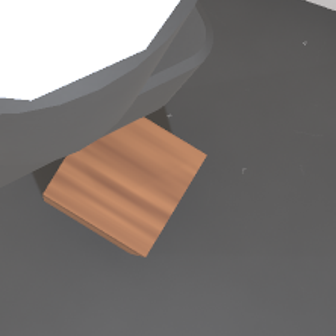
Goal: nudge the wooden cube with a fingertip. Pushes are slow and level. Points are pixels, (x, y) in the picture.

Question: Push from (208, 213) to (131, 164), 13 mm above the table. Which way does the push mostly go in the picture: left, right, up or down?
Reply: left

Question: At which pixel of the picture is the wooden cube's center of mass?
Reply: (118, 179)

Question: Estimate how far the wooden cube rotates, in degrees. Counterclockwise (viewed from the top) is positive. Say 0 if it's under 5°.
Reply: 41
